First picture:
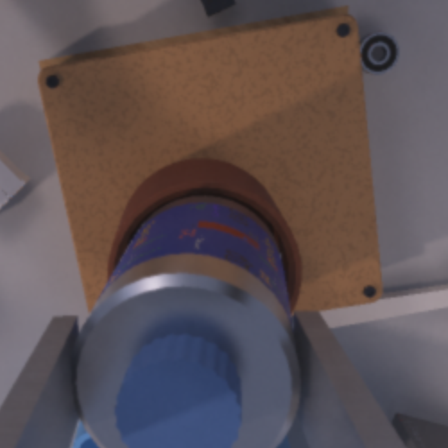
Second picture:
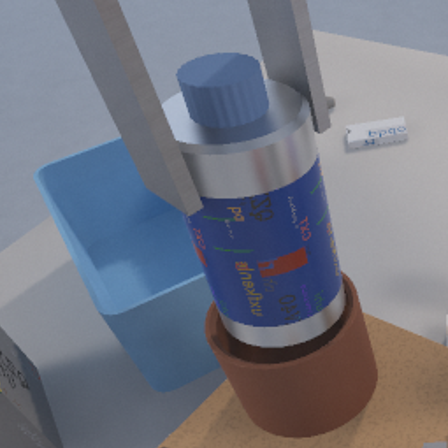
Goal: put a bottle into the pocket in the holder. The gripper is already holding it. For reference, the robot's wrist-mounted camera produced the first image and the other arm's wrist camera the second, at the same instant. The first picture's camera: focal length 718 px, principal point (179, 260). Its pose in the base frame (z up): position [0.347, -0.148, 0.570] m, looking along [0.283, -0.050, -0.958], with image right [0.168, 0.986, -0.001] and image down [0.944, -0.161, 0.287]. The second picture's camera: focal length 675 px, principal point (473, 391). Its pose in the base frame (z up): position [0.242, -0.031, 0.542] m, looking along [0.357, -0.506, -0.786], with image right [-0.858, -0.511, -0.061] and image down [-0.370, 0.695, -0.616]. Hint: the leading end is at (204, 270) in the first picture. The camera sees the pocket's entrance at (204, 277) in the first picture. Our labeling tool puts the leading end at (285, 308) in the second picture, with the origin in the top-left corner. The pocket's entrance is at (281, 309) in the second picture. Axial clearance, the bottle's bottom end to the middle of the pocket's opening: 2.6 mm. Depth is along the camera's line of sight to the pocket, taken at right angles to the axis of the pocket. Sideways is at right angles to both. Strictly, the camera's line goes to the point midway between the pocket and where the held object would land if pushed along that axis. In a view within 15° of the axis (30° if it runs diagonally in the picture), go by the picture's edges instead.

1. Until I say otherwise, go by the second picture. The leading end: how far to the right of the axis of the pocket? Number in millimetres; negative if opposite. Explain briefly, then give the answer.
Leading end at (285, 308), pocket at (281, 309)
Gap along the axis ≈ 2.6 mm
Pushed straight in, it lands at (287, 312)
Its miss has a component of 4.0 px to the right
Scale that way ≈ 2.55 px/mm
Offset = 4.0 / 2.55 = 1.6 mm
Answer: 1.6
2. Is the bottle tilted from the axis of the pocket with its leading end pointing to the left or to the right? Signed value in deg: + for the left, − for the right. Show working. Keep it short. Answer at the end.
Leading end at (285, 308)
50 mm back along its center line: (254, 197)
If it were straight, that would be at (244, 203)
The difference has a component of 11.8 px to the right
At about 3.0 px/mm, that's 11.8 / 3.0 = 3.9 mm
Its back end leans asin(3.9 / 50) = 4° that way, so its leading end points to the left
Answer: 4
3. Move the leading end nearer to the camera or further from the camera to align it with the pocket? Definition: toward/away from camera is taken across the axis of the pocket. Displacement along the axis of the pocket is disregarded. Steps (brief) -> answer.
The second picture: leading end at (285, 308), pocket at (281, 309)
The first picture: leading end at (204, 270), pocket at (204, 277)
Let g be the gap along the axis, d the offset away from the second picture's camera, and s the offset to the right in the second picture
s ≈ 1.6 mm
In the second picture it looks 0.1 mm out along the axis: 0.75 g + 0.66 d = 0.1
In the first picture it looks -2.3 mm out along the axis: 0.31 g + 0.81 d - 0.49 s = -2.3
Solving: g = 2.7 mm, d = -2.9 mm
Answer: further
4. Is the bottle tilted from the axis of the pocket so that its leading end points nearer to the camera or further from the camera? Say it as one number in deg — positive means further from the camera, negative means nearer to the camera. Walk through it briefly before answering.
Leading end at (285, 308)
50 mm back along its center line: (254, 197)
If it were straight, that would be at (244, 203)
The difference has a component of 3.1 px further from the camera
At about 1.7 px/mm, that's 3.1 / 1.7 = 1.8 mm
Its back end leans asin(1.8 / 50) = 2° that way, so its leading end points nearer to the camera
Answer: -2
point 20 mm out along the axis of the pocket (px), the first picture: (206, 298)
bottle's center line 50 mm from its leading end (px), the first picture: (193, 331)
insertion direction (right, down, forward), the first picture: [0.00, -0.29, 0.96]
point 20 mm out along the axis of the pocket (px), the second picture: (266, 272)
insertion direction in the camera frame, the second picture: [0.06, 0.62, 0.79]
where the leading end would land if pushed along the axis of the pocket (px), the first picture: (204, 267)
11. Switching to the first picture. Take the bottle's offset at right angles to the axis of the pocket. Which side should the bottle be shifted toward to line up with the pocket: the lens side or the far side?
the far side
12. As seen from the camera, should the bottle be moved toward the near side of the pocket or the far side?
far
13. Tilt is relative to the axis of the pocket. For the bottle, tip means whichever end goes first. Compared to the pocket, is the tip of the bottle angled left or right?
Right.
